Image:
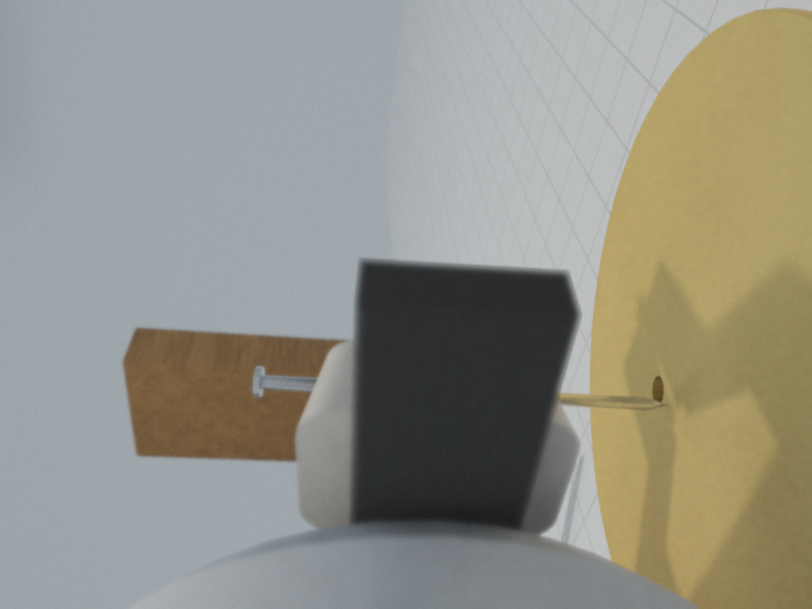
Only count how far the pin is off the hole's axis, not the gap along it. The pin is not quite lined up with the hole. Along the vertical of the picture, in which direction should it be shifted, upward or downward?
Upward

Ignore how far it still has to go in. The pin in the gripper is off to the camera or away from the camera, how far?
To the camera, 3.6 mm.
